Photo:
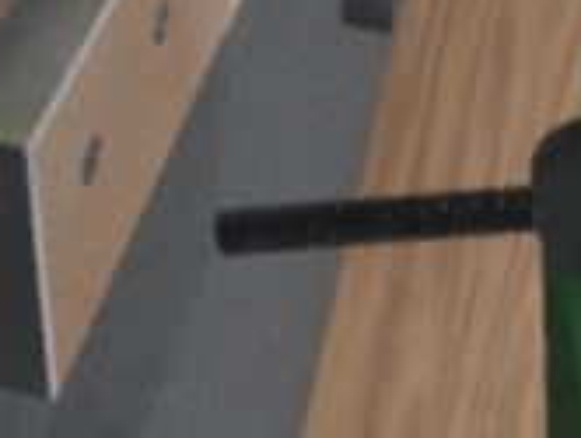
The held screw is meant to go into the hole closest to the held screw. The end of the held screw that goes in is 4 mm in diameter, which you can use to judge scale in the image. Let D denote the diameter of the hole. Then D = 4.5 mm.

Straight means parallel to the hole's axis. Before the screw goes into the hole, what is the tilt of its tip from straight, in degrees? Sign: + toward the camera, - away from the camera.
-9°
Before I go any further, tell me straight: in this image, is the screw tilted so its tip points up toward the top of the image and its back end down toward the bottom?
No
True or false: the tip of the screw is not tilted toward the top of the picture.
True
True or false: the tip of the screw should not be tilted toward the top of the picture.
False
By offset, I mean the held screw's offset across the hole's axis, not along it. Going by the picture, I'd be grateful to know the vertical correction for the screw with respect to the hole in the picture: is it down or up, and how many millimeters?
Up, 3.1 mm
